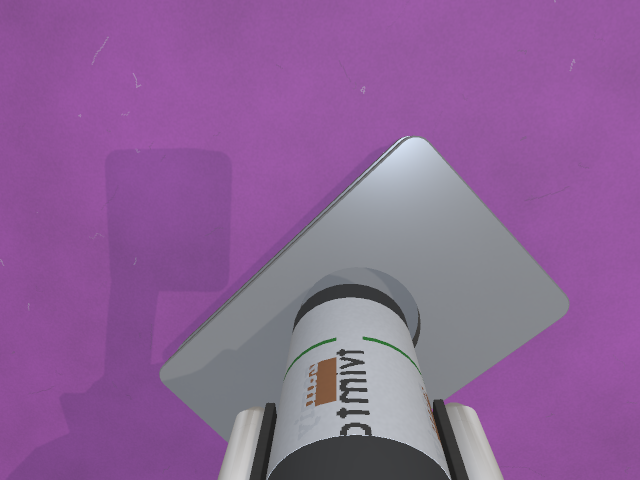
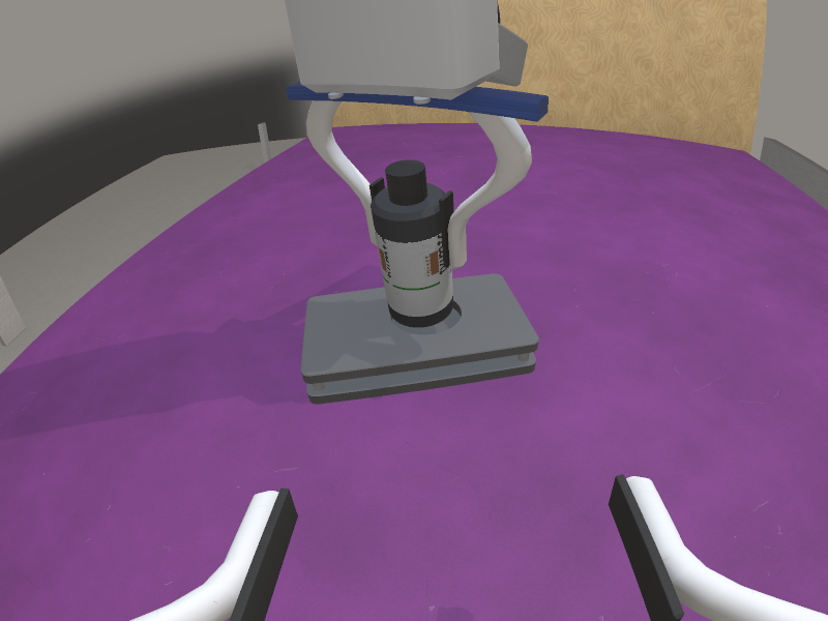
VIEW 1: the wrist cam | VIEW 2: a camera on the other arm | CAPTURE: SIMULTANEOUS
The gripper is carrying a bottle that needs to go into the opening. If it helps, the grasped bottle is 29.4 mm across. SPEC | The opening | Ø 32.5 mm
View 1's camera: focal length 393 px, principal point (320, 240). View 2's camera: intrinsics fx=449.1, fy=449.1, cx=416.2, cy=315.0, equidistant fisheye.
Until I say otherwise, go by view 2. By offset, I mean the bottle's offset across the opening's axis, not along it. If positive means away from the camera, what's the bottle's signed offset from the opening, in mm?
+1.1 mm

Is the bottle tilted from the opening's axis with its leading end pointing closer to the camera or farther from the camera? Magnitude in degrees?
Farther, 8.3°

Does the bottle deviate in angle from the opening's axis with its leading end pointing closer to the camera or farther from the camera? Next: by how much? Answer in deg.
Farther, 8.3°

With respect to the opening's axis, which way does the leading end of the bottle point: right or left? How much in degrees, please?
Right, 2.0°

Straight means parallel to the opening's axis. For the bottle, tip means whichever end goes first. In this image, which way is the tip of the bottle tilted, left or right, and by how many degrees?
Right, 2.0 degrees
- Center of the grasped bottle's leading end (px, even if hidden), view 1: (349, 329)
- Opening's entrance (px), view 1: (358, 324)
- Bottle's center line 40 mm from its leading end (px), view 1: (356, 469)
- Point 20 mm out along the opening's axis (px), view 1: (358, 366)
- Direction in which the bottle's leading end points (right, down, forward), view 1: [0.04, -0.38, 0.92]
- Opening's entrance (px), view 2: (426, 313)
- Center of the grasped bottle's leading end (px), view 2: (421, 307)
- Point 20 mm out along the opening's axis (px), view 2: (423, 275)
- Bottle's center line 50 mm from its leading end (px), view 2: (410, 213)
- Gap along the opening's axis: 2.3 mm
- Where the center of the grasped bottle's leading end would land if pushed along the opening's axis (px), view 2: (421, 311)
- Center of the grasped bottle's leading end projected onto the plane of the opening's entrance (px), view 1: (350, 325)
